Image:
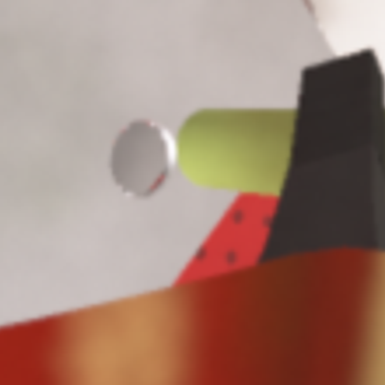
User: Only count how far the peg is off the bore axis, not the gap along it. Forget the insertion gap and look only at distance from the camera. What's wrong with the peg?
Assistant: Too close to the camera.

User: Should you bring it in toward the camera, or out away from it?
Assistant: Out away from it

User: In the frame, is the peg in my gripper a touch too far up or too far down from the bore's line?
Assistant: up

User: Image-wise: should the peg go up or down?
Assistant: Down

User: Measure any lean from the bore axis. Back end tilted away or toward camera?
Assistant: toward

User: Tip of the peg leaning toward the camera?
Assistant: No

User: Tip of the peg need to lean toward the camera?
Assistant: Yes
